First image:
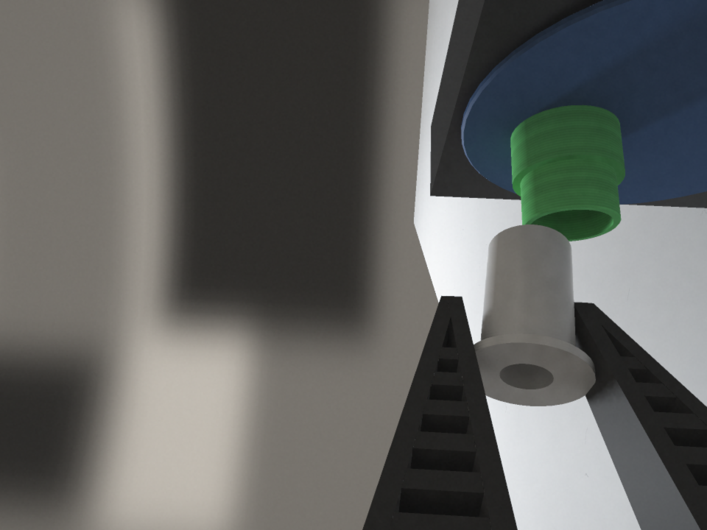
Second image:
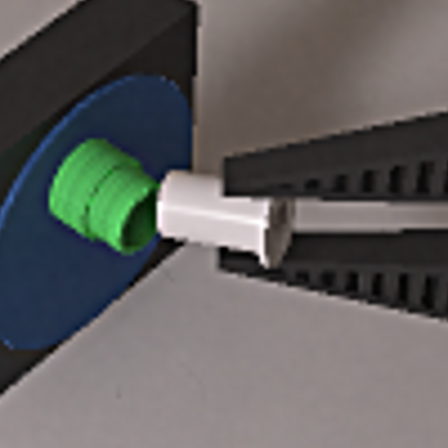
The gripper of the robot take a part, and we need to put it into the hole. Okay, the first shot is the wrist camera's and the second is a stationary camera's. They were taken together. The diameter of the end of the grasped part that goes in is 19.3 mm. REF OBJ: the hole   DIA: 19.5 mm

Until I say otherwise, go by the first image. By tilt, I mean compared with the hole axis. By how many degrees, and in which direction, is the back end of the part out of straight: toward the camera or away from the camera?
22°, toward the camera
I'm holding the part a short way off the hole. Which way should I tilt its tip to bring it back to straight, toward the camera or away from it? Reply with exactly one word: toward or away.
toward
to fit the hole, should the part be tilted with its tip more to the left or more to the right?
left
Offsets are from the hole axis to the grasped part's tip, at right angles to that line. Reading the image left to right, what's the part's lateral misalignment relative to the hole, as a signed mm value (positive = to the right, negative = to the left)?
-10 mm
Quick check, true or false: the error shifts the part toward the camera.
True
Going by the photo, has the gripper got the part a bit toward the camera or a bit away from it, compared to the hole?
A bit toward the camera, 5 mm.
